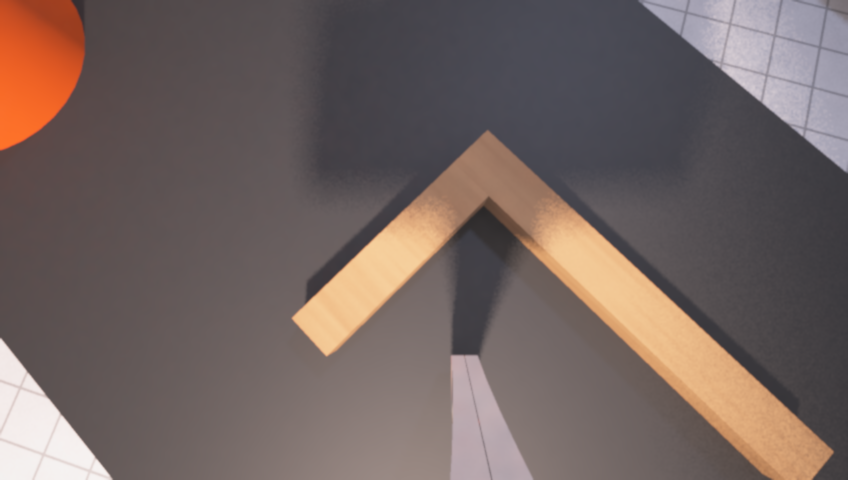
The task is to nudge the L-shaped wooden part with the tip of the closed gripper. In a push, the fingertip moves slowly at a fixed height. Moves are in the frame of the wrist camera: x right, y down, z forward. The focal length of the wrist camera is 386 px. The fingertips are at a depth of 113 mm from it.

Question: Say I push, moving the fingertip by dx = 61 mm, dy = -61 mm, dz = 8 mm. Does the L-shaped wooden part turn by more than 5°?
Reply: No.

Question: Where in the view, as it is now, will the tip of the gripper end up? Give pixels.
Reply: (654, 171)

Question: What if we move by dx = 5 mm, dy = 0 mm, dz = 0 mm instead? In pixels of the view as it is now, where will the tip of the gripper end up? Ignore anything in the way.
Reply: (482, 372)

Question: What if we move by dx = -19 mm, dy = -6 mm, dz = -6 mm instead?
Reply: (398, 359)

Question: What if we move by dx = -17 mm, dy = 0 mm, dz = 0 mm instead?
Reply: (406, 372)
